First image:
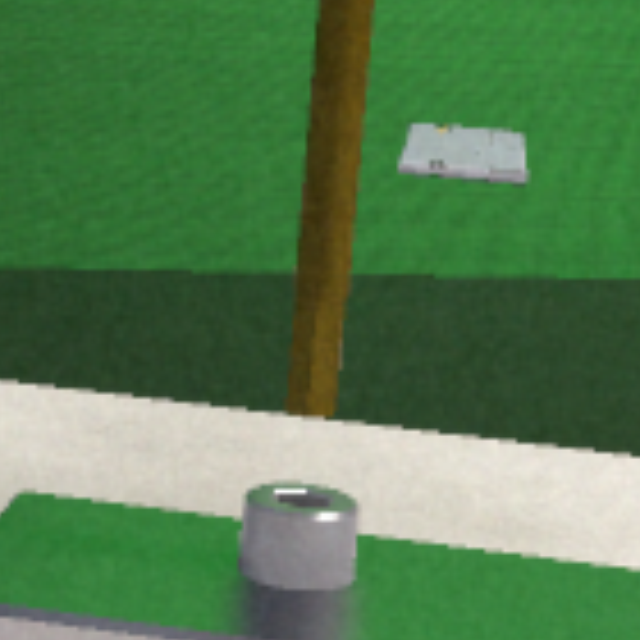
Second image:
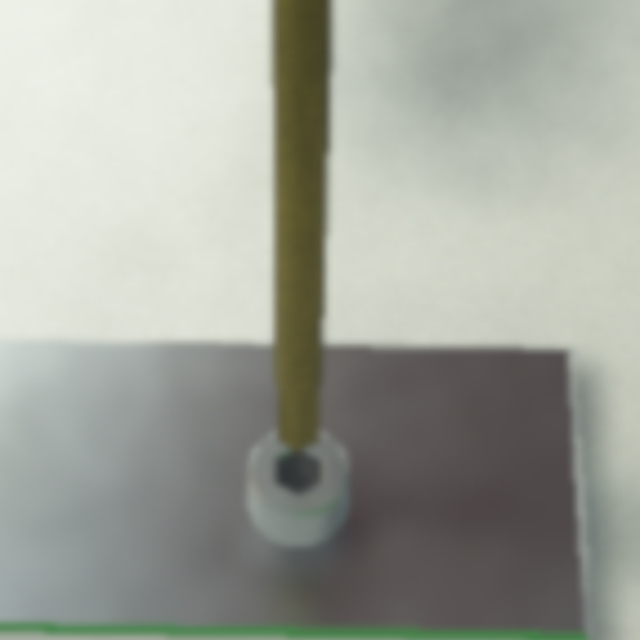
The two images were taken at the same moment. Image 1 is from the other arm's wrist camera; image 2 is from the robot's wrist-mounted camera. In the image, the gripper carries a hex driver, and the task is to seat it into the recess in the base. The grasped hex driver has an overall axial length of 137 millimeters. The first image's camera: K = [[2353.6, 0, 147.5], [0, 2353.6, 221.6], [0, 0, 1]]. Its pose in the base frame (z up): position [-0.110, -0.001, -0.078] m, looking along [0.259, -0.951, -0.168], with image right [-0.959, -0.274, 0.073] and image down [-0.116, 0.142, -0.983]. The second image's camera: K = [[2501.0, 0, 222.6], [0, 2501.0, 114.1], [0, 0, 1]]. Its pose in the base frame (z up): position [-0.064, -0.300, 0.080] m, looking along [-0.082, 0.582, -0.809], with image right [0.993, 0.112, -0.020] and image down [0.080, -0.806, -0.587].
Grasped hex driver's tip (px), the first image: (310, 413)
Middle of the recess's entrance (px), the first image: (302, 498)
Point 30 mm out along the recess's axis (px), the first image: (333, 142)
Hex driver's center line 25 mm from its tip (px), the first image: (336, 114)
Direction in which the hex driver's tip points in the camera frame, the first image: [-0.07, 0.98, 0.17]
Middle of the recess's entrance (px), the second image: (298, 470)
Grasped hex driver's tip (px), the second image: (298, 432)
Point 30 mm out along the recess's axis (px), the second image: (300, 303)
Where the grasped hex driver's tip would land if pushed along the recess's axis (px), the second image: (297, 469)
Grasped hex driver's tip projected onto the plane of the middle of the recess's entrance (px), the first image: (303, 498)
